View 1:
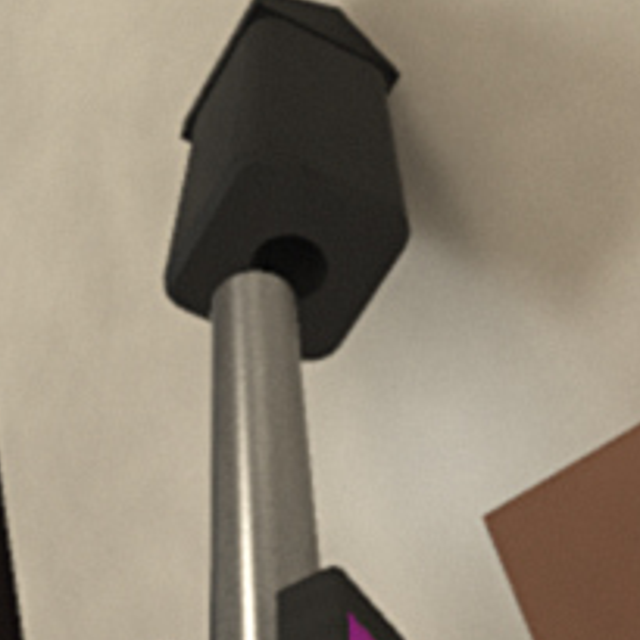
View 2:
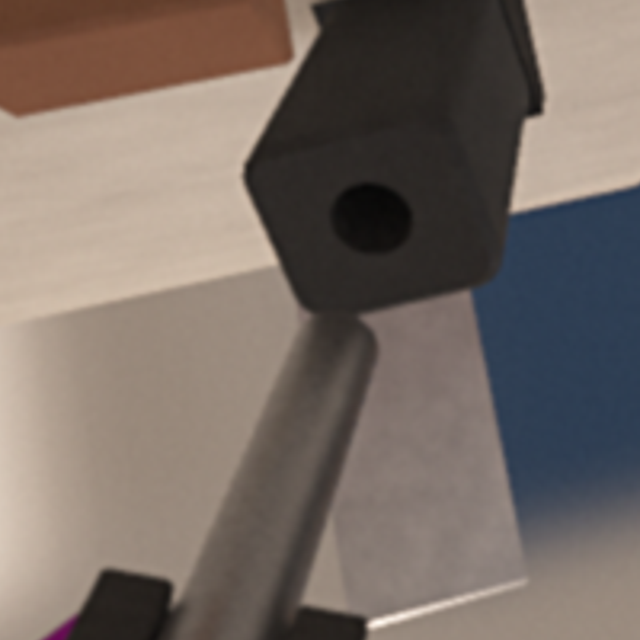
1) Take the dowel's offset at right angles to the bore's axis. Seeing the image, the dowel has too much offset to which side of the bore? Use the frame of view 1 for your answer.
The left
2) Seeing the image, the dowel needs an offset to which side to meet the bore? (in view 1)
The right
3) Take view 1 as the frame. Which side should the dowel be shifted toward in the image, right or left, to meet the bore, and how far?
Right, 4.7 mm
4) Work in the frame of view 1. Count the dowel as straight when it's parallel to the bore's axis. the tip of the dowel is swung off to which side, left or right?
left
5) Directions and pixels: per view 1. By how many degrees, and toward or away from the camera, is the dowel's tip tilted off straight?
6 degrees, toward the camera.
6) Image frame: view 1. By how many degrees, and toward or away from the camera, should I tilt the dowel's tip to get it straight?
6 degrees, away from the camera.
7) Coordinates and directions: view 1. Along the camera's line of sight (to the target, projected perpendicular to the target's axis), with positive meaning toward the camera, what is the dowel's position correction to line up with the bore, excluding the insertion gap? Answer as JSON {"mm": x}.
{"mm": -6.5}
